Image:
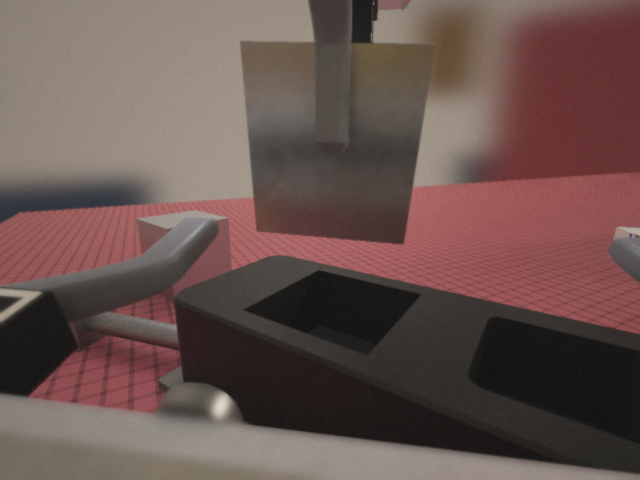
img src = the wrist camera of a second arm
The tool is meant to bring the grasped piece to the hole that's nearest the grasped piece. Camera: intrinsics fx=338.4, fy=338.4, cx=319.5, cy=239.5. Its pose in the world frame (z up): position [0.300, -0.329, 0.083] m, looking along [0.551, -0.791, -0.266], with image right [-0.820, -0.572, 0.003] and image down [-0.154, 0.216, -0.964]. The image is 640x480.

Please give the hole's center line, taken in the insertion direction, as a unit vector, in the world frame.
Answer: [0.00, 0.00, -1.00]

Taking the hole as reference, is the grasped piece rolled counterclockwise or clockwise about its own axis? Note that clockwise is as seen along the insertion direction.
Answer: counterclockwise

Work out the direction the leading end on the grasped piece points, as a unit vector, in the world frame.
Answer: [0.15, -0.19, -0.97]

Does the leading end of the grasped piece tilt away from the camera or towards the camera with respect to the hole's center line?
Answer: away

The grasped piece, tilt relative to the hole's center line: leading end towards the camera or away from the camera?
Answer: away

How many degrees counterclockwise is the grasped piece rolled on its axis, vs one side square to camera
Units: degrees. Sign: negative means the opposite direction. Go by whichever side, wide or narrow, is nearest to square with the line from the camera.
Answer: -6

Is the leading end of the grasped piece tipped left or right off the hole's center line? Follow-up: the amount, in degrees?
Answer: left, 1°

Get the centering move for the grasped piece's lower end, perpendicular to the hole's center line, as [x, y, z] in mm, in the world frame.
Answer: [-0.8, 0.2, 0.0]

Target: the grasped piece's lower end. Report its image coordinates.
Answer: (336, 208)

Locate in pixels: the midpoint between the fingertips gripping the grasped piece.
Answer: (343, 151)

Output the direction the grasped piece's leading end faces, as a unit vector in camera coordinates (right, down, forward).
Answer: [-0.01, 0.87, 0.49]

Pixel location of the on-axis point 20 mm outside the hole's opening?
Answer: (337, 241)

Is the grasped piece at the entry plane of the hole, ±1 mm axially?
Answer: no

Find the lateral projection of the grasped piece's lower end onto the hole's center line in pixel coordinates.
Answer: (338, 208)

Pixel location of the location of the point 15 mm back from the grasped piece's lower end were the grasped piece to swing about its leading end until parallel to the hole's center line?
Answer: (337, 156)

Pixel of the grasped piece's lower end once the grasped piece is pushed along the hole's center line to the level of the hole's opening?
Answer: (335, 300)
